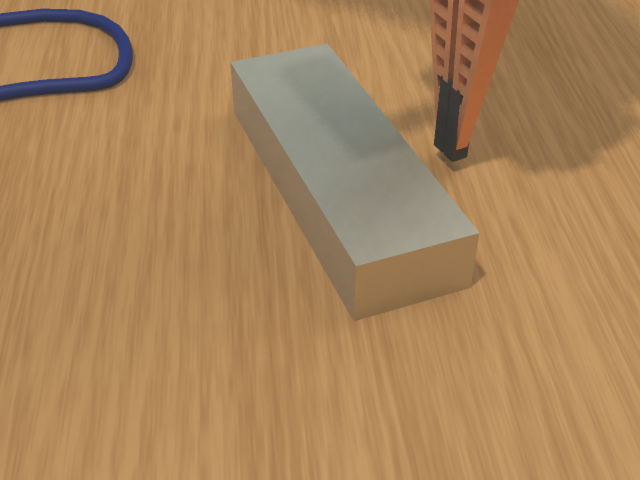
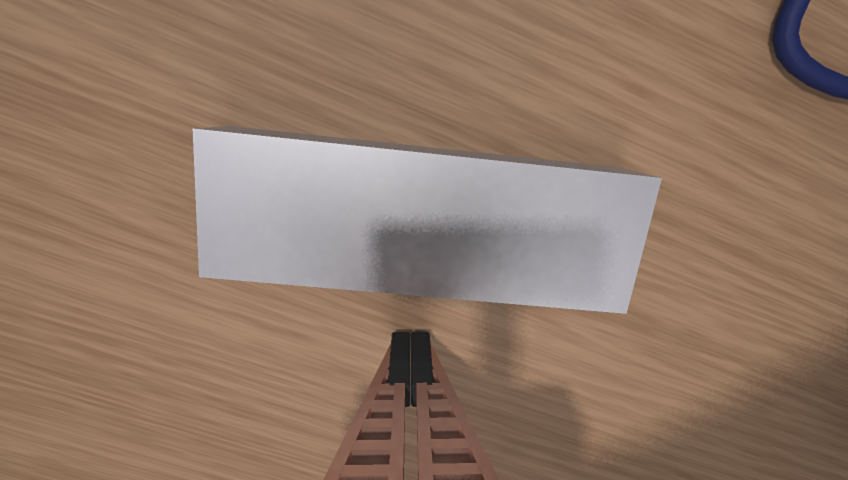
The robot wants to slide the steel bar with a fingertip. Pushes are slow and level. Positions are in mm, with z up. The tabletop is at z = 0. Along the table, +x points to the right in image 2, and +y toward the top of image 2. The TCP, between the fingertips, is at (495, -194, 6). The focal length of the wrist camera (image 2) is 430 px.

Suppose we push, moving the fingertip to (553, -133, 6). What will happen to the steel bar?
It slides, and turns counterclockwise by about 30° (seen from above).
